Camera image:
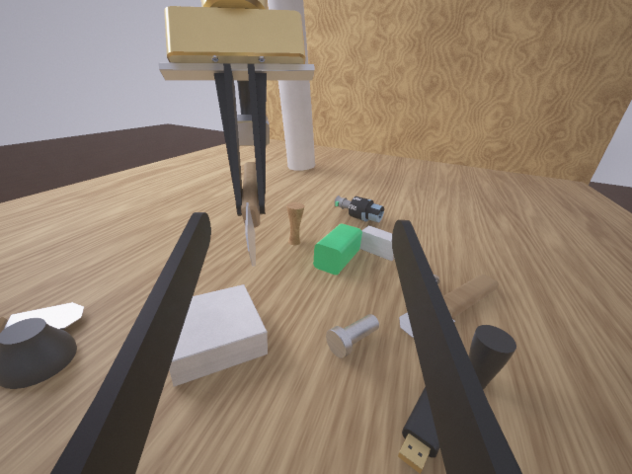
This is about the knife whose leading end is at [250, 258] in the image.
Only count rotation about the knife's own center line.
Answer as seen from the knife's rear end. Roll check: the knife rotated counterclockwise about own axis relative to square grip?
no
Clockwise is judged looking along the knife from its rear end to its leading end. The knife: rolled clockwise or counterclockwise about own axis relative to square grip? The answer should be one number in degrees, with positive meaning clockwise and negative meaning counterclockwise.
5
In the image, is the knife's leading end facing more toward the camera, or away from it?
toward
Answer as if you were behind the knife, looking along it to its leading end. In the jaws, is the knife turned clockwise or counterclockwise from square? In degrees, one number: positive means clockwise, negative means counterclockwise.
5
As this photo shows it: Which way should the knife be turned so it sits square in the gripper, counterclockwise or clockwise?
clockwise
